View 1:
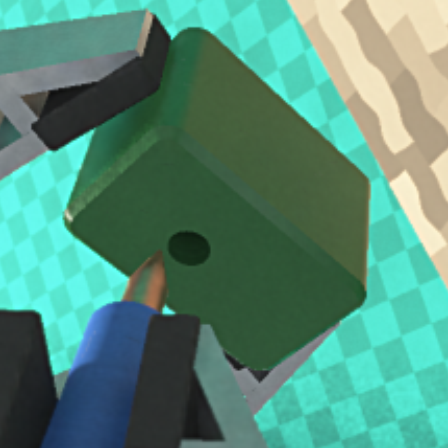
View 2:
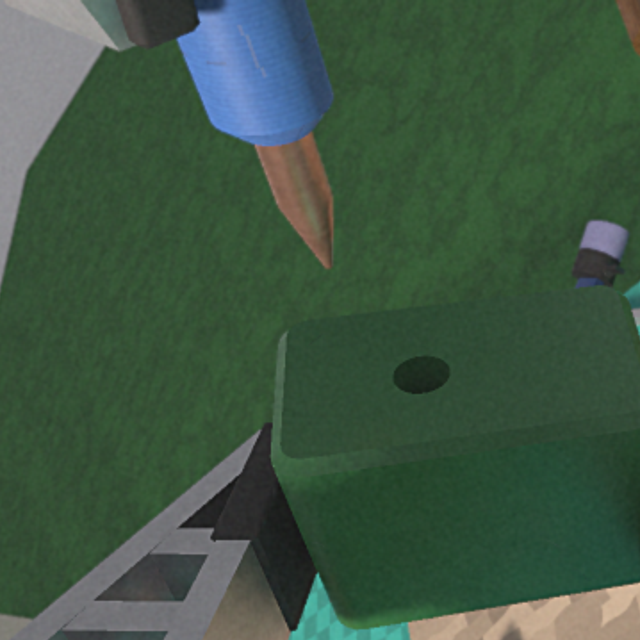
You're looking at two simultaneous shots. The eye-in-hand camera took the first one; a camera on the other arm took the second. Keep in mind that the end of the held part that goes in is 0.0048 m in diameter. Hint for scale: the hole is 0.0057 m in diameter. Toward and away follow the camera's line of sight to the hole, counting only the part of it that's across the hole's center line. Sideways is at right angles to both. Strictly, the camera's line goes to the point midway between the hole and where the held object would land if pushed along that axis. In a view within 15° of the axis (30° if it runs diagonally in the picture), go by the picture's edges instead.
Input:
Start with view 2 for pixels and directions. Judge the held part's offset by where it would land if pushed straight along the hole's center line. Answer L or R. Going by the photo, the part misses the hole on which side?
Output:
L
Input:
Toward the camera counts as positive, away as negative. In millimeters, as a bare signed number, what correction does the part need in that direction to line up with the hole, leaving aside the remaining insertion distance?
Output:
5.1
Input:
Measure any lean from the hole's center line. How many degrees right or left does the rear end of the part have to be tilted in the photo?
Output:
3° right.
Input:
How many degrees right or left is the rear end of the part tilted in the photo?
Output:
3° left.
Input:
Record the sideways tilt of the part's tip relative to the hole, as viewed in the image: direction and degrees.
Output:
Right, 3°
